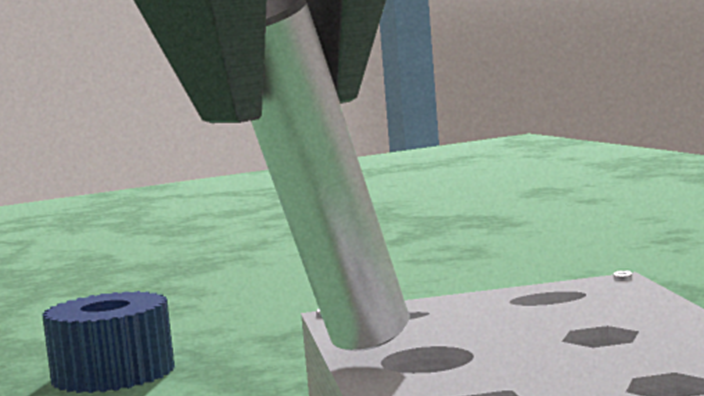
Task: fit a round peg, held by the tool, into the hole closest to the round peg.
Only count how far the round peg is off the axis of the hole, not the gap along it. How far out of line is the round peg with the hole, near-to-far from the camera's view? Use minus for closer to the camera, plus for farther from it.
+3.2 mm
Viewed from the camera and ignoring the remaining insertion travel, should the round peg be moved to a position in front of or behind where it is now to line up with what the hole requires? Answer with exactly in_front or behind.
in_front
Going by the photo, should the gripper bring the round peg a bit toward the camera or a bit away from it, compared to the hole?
A bit toward the camera, 3.2 mm.
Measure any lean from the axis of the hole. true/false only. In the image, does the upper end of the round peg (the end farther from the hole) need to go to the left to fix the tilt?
false
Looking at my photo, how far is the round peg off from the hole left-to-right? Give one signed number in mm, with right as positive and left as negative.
-11.2 mm
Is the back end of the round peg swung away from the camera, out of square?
No
